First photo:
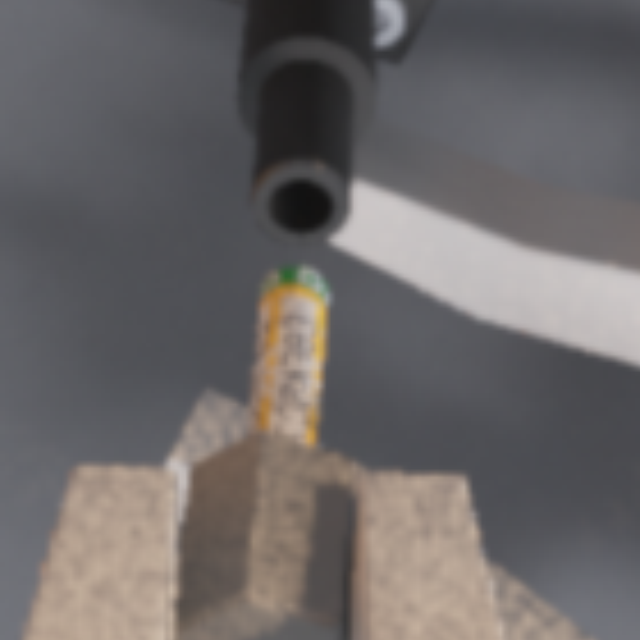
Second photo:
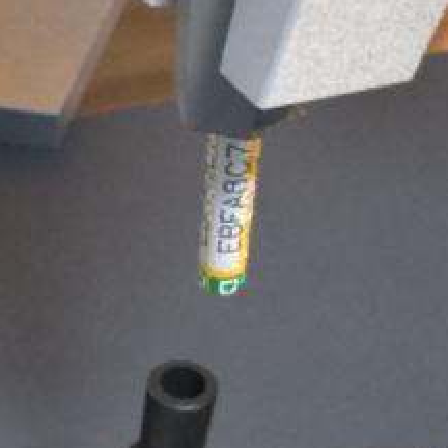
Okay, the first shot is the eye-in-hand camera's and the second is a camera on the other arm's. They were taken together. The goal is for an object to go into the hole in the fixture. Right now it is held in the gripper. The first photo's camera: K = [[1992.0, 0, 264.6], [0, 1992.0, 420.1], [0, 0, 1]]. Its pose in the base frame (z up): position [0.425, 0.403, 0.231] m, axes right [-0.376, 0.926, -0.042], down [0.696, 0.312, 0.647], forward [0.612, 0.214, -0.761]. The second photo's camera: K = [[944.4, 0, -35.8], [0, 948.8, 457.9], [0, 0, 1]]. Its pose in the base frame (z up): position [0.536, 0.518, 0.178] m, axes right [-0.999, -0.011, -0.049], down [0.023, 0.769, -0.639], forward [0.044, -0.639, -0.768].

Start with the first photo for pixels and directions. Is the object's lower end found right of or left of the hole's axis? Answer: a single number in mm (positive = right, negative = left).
-0.1
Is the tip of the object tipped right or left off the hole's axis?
Right
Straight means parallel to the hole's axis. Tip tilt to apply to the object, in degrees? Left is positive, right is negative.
+2°
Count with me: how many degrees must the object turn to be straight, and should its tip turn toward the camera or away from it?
4 degrees, away from the camera.
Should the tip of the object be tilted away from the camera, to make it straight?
Yes
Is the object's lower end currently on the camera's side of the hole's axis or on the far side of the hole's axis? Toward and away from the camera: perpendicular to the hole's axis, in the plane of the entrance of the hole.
Camera's side
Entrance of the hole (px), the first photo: x=301, y=206
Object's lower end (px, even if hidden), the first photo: x=295, y=286
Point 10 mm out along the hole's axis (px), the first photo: x=297, y=277
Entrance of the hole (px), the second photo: x=182, y=382
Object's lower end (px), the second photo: x=220, y=283
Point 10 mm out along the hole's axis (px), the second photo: x=194, y=322
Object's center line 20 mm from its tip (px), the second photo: x=236, y=122
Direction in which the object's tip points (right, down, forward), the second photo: [0.13, 0.63, 0.76]
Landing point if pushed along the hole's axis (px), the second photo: x=201, y=376
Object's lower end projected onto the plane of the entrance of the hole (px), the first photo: x=300, y=180
